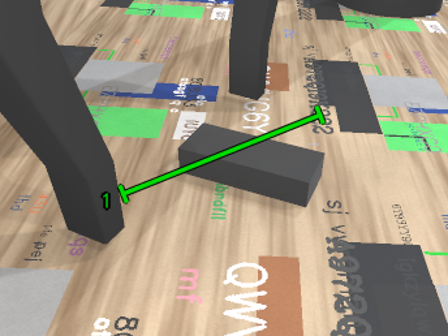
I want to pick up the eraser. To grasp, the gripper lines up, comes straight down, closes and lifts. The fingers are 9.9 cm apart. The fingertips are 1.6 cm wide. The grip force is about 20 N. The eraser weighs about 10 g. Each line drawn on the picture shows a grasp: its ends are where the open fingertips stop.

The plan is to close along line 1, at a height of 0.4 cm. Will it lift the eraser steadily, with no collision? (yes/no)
yes
